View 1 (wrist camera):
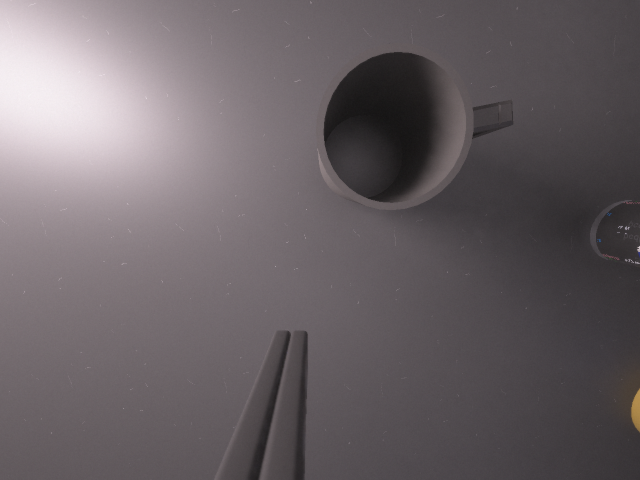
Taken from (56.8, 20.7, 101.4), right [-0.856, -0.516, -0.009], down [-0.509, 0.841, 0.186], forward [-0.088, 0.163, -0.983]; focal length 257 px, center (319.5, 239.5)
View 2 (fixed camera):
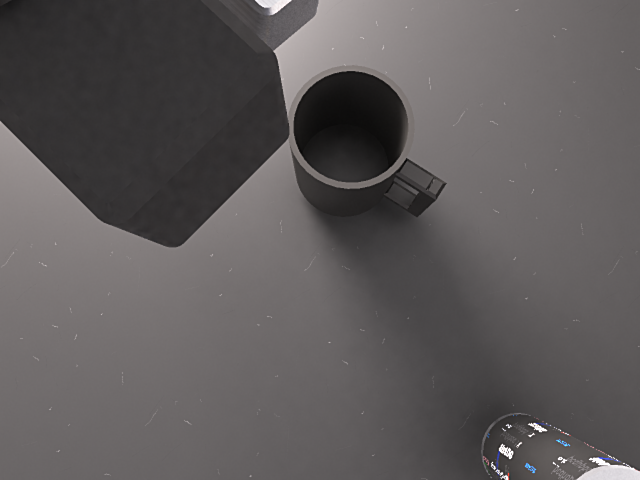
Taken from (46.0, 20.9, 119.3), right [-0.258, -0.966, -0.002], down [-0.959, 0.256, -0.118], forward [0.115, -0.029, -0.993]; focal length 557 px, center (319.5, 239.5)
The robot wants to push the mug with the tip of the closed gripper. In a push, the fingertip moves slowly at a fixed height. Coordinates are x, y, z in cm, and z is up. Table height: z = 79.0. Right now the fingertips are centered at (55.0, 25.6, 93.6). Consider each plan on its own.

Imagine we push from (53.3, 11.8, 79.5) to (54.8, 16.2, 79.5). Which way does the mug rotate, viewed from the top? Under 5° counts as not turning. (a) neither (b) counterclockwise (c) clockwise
a

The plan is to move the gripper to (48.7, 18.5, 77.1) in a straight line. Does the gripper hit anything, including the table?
Yes
